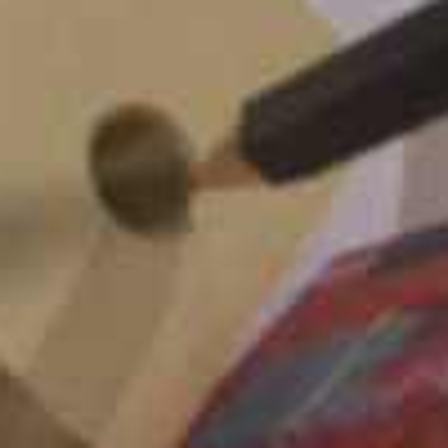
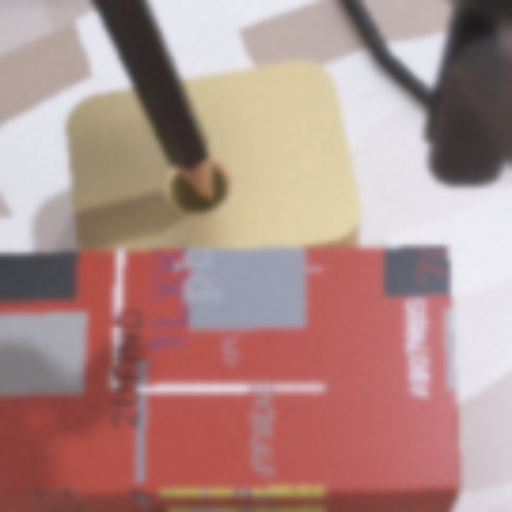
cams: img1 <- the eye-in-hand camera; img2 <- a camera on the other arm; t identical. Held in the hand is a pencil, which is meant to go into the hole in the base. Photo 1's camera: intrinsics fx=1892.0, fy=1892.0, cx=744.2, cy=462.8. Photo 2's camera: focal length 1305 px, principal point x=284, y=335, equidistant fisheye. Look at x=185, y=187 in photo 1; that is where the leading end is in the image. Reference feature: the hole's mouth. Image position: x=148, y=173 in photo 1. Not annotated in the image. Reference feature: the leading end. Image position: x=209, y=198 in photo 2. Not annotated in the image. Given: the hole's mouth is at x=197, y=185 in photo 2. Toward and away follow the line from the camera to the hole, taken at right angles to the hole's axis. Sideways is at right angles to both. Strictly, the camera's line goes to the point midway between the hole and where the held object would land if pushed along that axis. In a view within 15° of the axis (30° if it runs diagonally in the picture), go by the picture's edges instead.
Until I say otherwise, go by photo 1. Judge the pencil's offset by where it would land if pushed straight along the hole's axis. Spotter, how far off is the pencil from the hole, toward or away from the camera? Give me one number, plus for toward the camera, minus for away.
-3.5 mm

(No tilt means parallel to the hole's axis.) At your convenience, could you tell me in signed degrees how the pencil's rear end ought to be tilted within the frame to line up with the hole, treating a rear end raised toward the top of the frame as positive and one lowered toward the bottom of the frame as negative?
-4°

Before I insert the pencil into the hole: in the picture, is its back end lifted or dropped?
Lifted

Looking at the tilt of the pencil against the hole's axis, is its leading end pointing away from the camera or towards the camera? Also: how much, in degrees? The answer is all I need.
away, 11°

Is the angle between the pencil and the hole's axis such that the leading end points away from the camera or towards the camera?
away

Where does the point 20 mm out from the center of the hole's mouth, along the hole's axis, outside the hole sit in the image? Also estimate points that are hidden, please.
x=288, y=121

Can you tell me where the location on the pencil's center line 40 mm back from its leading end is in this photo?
x=415, y=72

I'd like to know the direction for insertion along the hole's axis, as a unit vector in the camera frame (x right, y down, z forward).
[-0.82, 0.16, 0.55]

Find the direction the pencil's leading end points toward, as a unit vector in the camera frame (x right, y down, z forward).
[-0.70, 0.15, 0.70]

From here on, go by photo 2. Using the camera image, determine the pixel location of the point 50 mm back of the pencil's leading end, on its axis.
x=145, y=55

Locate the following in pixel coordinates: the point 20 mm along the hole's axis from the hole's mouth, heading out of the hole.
x=188, y=141

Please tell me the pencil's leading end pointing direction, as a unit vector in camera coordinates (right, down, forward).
[0.19, 0.44, 0.88]

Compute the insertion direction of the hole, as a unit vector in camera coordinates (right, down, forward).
[0.03, 0.34, 0.94]

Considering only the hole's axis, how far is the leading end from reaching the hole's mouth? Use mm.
0.2 mm

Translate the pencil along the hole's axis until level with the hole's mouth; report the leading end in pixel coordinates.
x=209, y=199

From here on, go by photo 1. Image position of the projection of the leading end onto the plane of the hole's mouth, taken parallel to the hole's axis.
x=183, y=188

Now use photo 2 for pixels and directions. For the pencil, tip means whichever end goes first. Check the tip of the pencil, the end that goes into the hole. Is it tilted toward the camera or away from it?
Toward the camera

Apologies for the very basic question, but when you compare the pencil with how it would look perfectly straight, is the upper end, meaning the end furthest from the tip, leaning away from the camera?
Yes

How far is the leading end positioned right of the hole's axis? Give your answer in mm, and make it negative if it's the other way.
1.9
